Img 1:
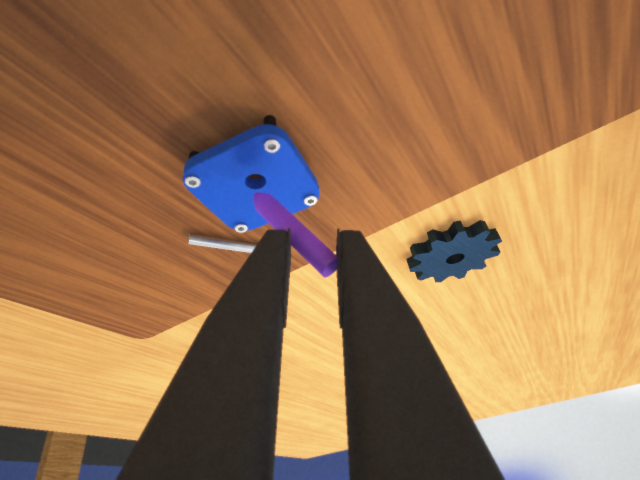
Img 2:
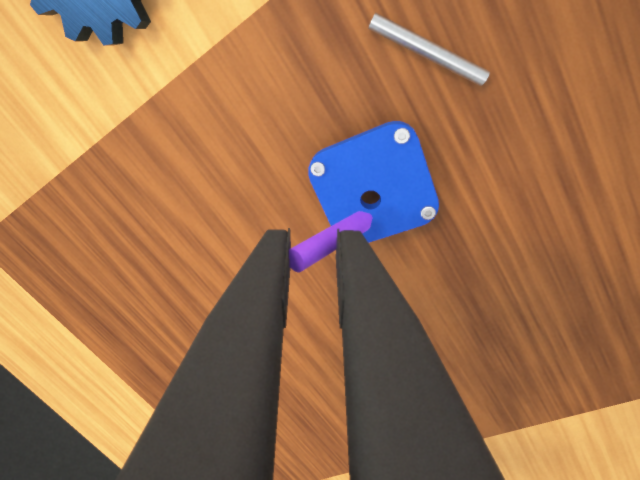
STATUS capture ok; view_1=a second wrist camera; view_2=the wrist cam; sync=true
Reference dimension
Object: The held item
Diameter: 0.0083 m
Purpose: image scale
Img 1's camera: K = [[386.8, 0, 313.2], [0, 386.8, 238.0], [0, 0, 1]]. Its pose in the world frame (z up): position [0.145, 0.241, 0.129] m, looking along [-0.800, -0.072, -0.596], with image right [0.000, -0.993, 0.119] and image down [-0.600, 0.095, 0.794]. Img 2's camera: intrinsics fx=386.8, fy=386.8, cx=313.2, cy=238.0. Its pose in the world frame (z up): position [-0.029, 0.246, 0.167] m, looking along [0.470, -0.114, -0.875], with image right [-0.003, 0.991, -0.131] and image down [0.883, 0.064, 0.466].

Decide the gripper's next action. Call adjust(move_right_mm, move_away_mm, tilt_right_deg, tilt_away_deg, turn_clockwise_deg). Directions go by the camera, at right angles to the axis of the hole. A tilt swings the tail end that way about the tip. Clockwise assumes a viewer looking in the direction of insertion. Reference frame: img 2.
adjust(0.6, -3.0, 33, 1, 0)
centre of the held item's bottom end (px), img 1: (256, 195)
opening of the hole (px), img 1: (255, 181)
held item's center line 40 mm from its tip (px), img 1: (324, 261)
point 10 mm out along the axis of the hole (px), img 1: (256, 199)
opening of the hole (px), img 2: (370, 200)
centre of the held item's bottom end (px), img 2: (369, 217)
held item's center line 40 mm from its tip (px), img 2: (301, 256)
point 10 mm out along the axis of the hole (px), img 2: (370, 209)
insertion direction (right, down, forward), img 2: [0.13, -0.47, 0.88]
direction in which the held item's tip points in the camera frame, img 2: [0.65, -0.37, 0.66]
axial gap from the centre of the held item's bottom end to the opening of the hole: 10.7 mm
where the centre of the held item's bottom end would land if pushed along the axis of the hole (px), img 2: (369, 206)
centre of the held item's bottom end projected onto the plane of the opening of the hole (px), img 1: (255, 176)
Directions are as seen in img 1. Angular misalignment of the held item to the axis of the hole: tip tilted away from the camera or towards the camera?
away
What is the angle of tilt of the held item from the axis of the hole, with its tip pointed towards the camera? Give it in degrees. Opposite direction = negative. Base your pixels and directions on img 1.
-4
